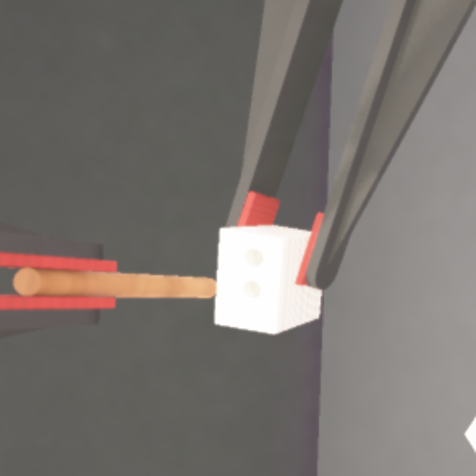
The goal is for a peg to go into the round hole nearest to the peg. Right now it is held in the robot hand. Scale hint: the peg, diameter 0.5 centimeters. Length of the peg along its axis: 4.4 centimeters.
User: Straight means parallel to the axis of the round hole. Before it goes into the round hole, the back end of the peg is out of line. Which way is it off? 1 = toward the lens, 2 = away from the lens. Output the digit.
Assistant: 1
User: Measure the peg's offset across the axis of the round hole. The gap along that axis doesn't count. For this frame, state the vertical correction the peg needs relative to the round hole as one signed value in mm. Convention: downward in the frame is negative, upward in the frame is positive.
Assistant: -2.9 mm
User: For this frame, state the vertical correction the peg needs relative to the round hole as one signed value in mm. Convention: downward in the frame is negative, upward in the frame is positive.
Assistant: -2.9 mm
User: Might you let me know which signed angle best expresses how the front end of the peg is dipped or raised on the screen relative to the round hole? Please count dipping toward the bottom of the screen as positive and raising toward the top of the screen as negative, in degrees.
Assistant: +10°
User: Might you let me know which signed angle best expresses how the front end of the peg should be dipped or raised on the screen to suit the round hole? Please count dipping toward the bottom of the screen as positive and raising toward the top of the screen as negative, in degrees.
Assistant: -10°
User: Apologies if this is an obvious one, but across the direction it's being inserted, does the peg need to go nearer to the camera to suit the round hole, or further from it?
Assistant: nearer
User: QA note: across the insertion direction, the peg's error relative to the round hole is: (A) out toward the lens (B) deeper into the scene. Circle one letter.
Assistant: B
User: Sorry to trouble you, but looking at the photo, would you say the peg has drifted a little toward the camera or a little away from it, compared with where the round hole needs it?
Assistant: away
